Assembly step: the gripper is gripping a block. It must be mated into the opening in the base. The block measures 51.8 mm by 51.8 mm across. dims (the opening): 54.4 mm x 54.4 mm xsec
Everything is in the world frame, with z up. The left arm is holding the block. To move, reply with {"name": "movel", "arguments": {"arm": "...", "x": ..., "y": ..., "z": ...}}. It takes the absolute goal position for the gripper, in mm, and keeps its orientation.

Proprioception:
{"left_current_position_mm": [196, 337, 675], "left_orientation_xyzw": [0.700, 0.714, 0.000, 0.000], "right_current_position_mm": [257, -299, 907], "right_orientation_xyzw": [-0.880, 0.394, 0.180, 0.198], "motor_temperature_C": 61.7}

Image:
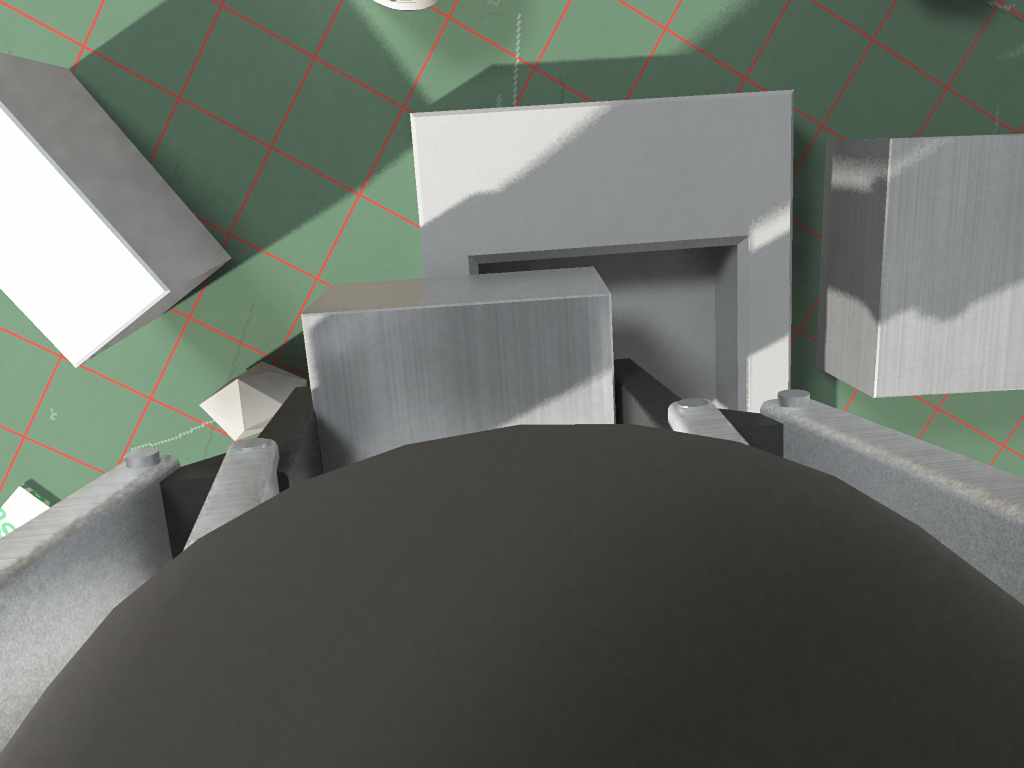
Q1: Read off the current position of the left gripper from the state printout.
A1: [196, 337, 675]
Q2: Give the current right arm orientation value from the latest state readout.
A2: [-0.880, 0.394, 0.180, 0.198]
